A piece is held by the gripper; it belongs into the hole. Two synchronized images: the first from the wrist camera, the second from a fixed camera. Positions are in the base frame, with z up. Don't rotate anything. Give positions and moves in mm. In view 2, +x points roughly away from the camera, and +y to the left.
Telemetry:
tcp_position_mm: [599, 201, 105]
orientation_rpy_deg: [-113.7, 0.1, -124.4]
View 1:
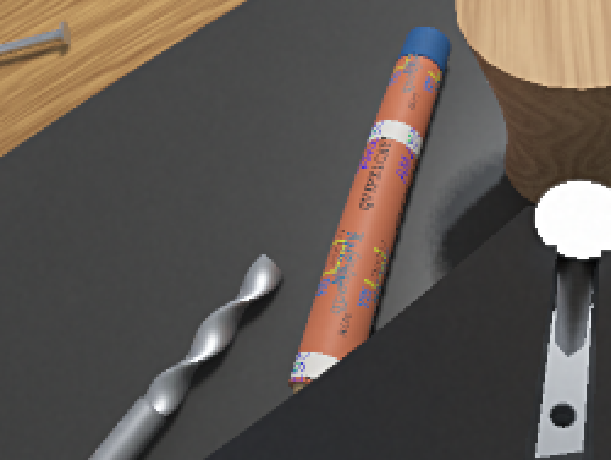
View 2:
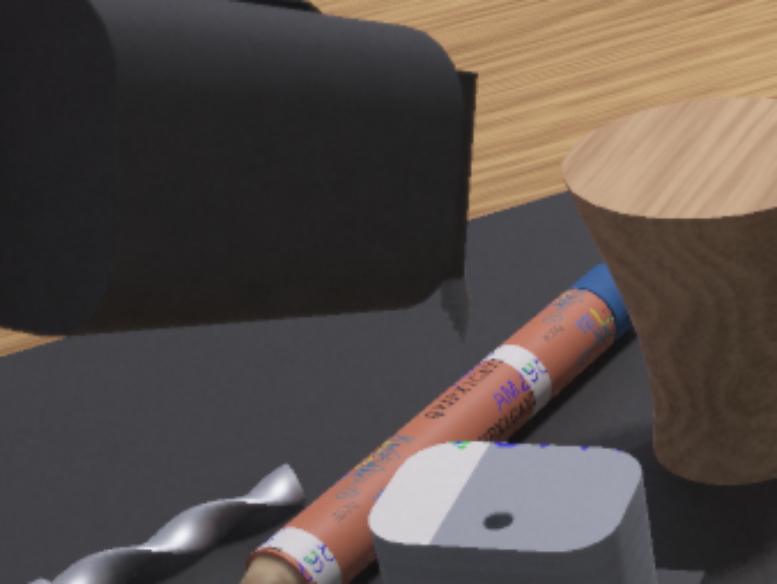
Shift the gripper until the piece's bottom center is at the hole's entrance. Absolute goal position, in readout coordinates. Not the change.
[599, 201, 72]
